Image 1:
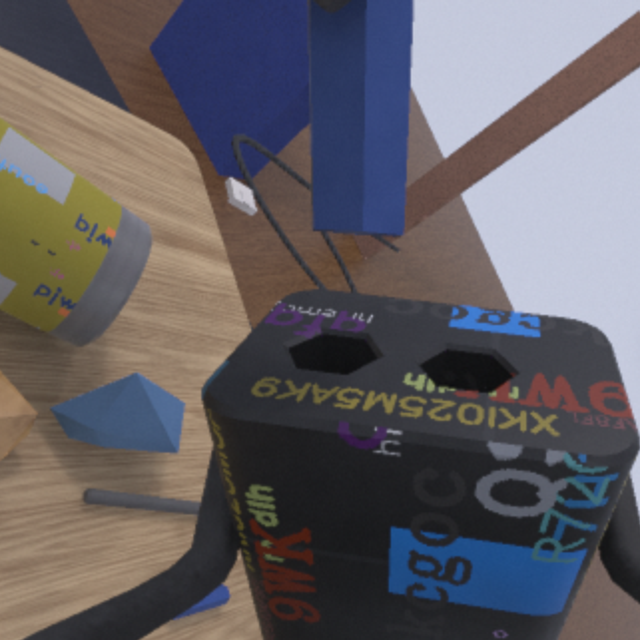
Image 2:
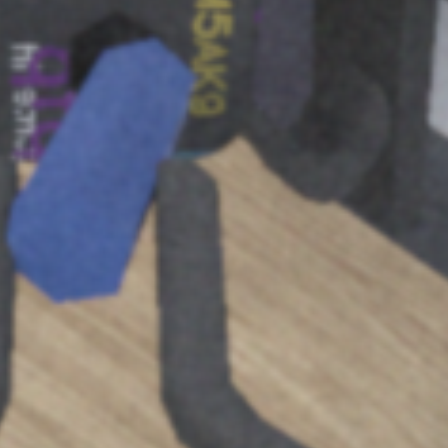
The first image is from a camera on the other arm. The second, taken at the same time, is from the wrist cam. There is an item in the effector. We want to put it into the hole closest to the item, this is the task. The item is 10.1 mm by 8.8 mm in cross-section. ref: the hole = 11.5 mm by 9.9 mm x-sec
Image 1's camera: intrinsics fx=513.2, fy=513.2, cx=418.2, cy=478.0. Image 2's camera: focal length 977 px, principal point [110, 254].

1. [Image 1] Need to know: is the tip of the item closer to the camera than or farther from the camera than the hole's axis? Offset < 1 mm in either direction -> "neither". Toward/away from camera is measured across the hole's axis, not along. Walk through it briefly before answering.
Image 1: tip at [356, 233], hole at [332, 349]
Image 2: tip at [144, 87], hole at [117, 67]
Let g be the gap along the axis, d the offset away from image 1's camera, and s the offset to the right in image 1
s ≈ 3.1 mm
In image 1 it looks 11.4 mm out along the axis: 0.89 g + 0.46 d - 0.01 s = 11.4
In image 2 it looks 2.1 mm across the axis (right is positive): -1.0 d - 0.04 s = 2.1
Solving: g = 14.0 mm, d = -2.2 mm
Final answer: closer
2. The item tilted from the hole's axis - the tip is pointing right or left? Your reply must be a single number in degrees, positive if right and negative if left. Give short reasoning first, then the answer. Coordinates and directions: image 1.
Tip at [356, 233]
10 mm back along its center line: [358, 115]
If it were straight, that would be at [354, 113]
The difference has a component of 4.5 px right
At about 11.03 px/mm, that's 4.5 / 11.03 = 0.4 mm
Its tail end leans asin(0.4 / 10) = 2° that way, so its tip points left
Final answer: -2
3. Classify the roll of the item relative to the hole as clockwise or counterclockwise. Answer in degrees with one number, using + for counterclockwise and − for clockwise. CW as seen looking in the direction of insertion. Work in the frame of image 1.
-10
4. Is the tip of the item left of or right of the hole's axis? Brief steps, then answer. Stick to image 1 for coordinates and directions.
Tip at [356, 233], hole at [332, 349]
Gap along the axis ≈ 14.0 mm
Pushed straight in, it lands at [359, 358]
Its miss has a component of 26.1 px right
Scale that way ≈ 8.36 px/mm
Offset = 26.1 / 8.36 = 3.1 mm
Final answer: right
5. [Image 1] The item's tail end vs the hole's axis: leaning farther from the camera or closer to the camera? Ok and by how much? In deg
18° farther
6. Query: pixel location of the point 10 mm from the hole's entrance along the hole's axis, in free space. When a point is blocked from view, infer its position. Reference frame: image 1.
[328, 265]
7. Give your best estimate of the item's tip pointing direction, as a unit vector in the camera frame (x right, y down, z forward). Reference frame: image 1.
[-0.06, 0.92, 0.39]
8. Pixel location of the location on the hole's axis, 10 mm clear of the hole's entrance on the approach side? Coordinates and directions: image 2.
[125, 105]
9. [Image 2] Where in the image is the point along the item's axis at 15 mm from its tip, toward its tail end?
[107, 165]
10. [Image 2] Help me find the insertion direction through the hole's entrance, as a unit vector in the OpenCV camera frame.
[-0.08, -0.54, 0.84]
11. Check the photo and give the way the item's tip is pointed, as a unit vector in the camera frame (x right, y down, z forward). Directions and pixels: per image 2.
[0.23, -0.56, 0.80]
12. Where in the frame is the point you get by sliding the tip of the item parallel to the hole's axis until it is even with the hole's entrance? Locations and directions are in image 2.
[130, 34]
